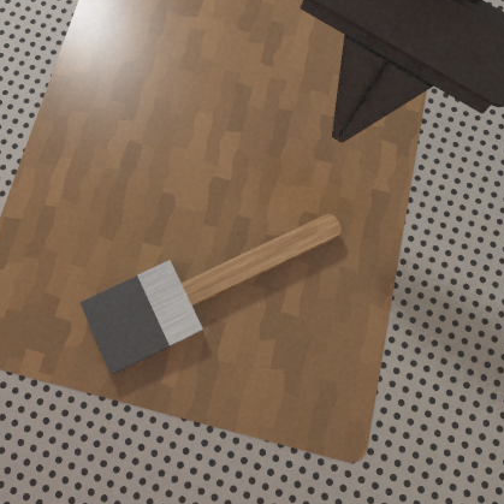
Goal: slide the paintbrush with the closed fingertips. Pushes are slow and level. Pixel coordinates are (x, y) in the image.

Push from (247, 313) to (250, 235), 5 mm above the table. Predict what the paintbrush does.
It slides, and turns counterclockwise by about 20° (seen from above).
